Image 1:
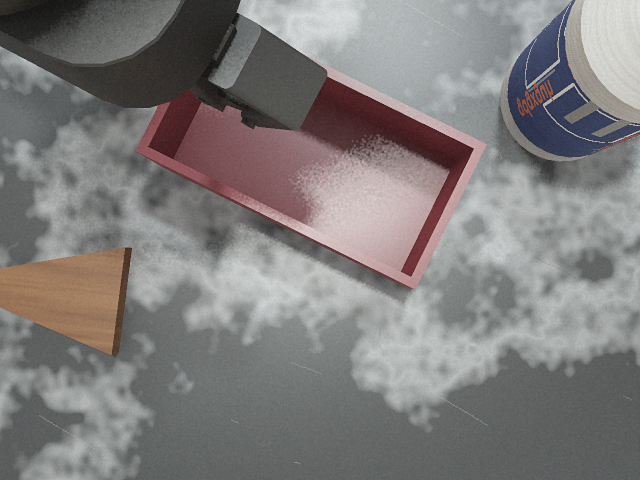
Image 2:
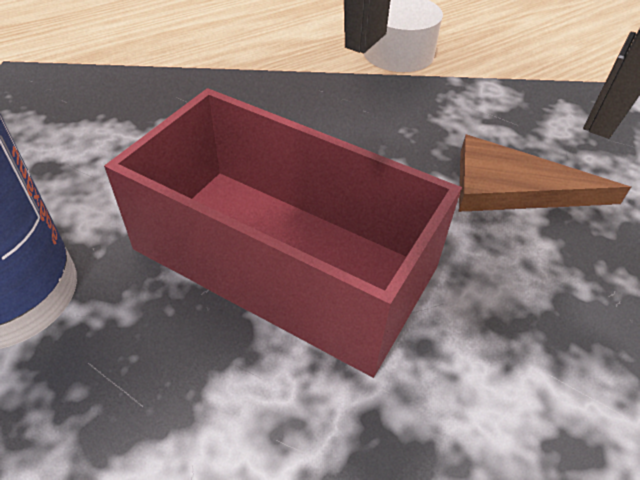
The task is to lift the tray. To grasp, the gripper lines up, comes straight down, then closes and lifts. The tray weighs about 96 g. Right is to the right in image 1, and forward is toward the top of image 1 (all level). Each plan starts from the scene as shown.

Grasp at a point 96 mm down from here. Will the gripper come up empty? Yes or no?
No

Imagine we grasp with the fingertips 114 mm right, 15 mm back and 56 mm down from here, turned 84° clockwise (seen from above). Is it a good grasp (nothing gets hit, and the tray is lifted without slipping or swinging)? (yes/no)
no

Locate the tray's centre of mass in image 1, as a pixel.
(311, 158)

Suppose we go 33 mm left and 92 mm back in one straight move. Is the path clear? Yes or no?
Yes

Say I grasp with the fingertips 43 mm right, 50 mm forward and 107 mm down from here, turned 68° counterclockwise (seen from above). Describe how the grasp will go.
A finger hits the tray on the way in.

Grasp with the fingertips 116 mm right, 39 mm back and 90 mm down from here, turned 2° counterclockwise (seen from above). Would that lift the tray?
Yes.

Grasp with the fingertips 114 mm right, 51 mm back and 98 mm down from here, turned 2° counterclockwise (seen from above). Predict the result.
It's held firmly, and lifts cleanly.

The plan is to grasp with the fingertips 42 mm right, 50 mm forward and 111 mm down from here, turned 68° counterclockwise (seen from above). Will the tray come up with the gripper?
No

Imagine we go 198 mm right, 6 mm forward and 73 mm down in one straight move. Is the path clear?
No.
